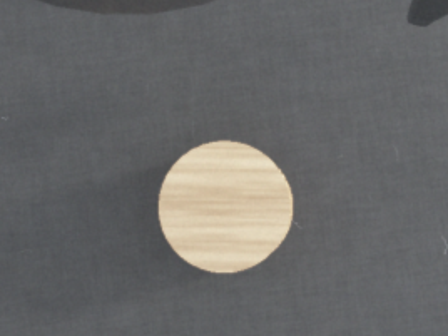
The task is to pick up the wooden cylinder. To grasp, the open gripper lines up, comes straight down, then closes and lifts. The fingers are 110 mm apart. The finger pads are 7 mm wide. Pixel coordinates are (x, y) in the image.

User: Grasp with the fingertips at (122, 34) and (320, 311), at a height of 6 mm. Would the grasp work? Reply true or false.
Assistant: true
